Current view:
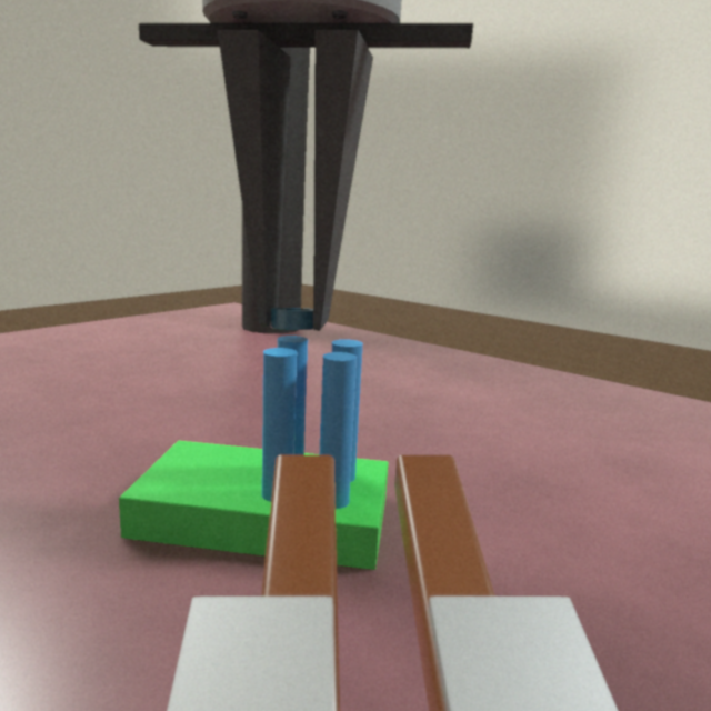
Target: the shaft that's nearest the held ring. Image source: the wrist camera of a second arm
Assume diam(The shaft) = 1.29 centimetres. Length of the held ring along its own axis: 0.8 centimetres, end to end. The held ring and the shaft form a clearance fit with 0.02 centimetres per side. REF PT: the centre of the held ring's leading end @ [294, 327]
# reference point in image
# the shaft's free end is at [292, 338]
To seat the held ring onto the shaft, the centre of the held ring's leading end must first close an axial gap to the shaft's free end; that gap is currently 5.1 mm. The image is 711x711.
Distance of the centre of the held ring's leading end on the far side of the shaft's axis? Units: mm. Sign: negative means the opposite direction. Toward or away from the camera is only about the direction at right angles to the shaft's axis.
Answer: -2.0
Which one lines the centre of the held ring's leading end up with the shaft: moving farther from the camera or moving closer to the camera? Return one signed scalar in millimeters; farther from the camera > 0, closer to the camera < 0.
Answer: 2.0
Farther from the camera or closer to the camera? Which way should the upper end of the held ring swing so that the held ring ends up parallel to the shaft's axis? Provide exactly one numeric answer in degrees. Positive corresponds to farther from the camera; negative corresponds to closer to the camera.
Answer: -7
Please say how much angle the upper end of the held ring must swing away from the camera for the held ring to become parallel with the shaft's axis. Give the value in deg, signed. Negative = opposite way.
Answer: -7
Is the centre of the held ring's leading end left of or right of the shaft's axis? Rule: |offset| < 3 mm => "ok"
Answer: ok
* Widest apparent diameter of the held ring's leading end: 47 px
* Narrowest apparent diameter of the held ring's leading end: 4 px
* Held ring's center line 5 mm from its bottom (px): [294, 315]
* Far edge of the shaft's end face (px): [292, 335]
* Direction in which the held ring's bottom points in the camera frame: [-0.03, 0.99, 0.15]
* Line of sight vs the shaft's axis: 77°
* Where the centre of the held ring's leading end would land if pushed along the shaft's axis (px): [293, 340]
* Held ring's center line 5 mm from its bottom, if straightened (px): [294, 316]
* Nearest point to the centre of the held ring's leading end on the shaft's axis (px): [292, 326]
